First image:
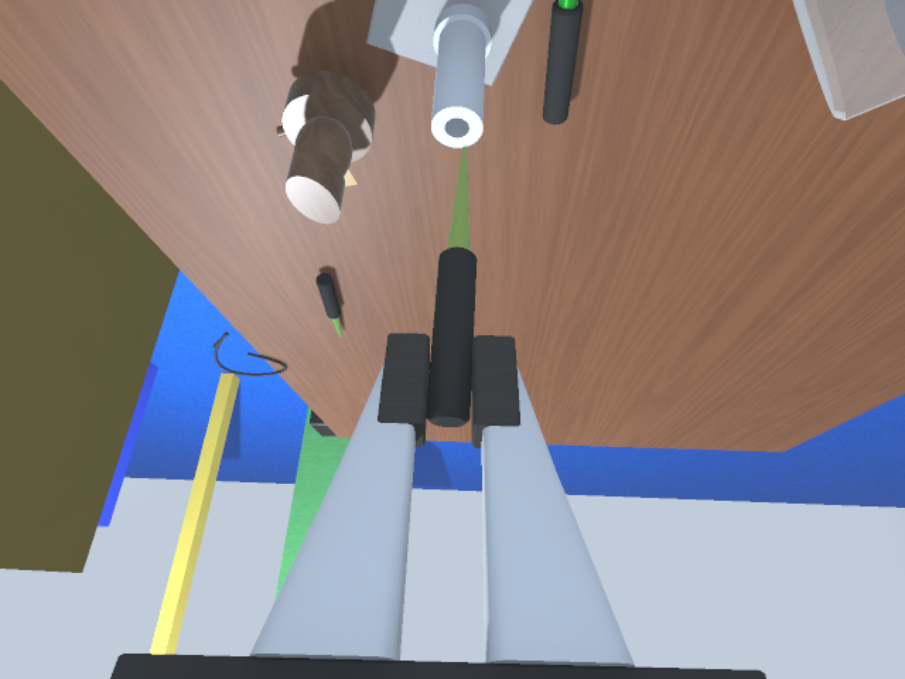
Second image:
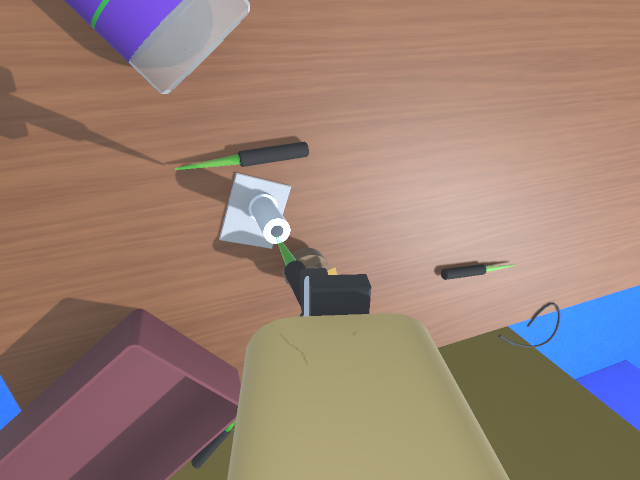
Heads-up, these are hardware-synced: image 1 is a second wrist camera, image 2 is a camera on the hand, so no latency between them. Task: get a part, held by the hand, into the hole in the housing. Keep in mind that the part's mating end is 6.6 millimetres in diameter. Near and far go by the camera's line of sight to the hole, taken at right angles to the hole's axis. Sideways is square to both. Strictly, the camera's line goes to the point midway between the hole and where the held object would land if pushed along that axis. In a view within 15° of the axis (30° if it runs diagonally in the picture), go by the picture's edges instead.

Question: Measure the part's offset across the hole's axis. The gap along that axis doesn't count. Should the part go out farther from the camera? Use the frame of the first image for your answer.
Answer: Yes
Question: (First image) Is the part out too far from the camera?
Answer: No
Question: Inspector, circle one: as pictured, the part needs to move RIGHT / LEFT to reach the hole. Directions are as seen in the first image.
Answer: Left
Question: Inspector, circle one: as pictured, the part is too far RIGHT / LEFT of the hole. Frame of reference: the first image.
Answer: Right
